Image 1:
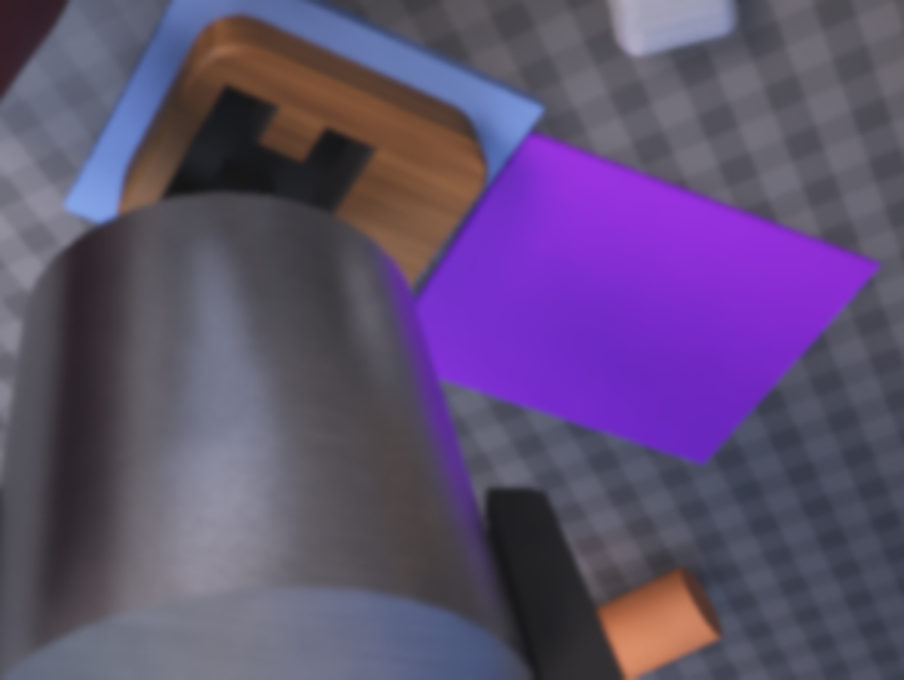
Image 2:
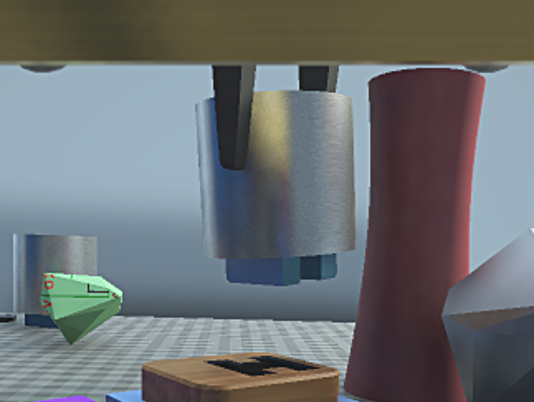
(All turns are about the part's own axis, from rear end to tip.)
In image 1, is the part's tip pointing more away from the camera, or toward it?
Away

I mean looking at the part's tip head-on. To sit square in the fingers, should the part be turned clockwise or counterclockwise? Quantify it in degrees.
19° clockwise

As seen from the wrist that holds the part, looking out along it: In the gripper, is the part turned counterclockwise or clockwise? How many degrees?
19° clockwise
